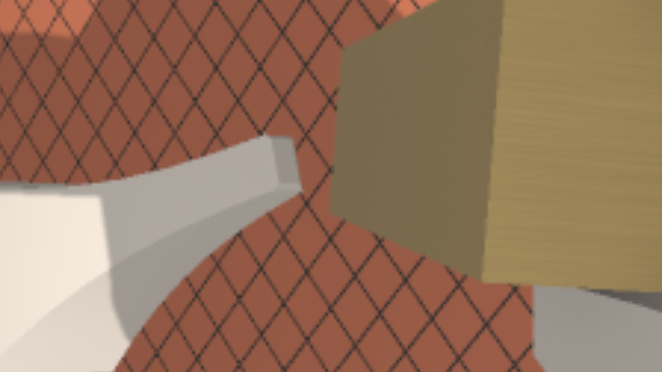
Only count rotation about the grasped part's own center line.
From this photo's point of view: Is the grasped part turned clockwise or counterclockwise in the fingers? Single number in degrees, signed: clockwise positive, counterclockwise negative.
5

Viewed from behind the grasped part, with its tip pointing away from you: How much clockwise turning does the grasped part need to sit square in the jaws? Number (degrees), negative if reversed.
-5
